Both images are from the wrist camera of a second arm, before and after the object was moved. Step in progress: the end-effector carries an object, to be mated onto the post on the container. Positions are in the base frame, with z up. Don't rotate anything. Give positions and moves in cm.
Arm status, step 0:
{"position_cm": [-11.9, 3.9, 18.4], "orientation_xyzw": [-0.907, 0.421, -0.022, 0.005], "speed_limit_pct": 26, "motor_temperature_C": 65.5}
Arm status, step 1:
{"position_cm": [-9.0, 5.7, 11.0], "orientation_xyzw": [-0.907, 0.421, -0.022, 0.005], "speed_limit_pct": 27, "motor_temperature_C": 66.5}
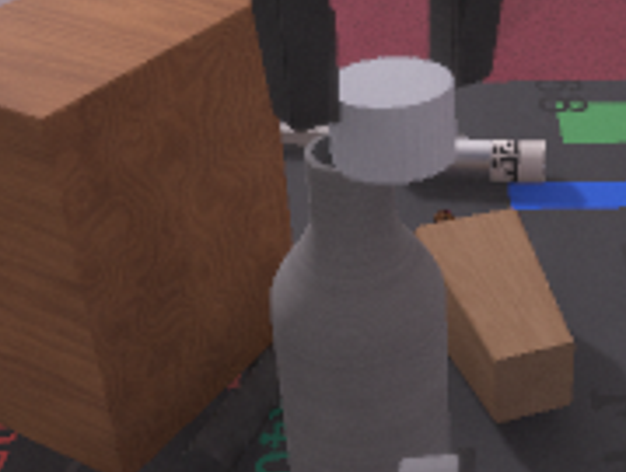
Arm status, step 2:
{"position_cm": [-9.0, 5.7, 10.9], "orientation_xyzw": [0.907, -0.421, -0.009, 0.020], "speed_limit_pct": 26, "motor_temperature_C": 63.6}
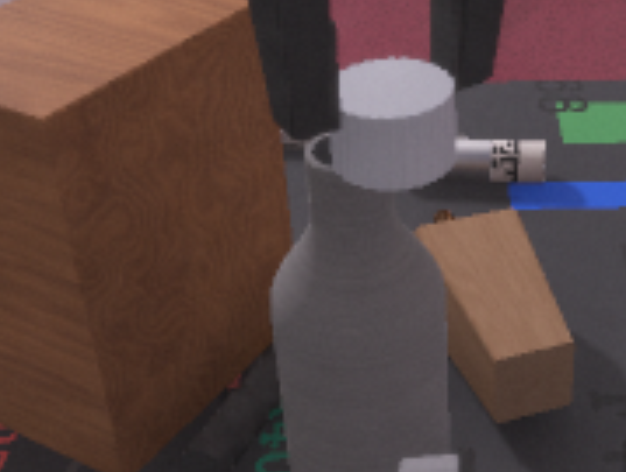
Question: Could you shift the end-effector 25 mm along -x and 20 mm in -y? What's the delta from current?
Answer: [-2.5, -2.0, 0.0]
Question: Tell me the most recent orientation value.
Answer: [0.907, -0.421, -0.009, 0.020]
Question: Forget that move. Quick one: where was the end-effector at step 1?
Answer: [-9.0, 5.7, 11.0]
